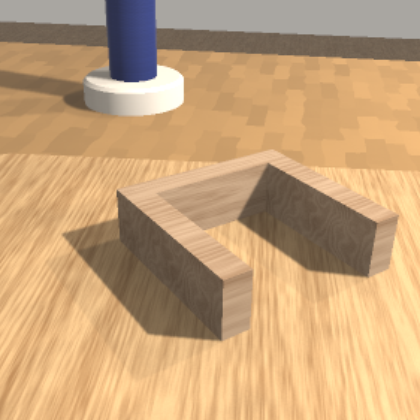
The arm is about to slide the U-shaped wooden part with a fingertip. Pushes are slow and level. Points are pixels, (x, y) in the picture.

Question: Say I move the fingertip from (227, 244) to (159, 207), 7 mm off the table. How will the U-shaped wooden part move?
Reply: It slides, and turns clockwise by about 10° (seen from above).
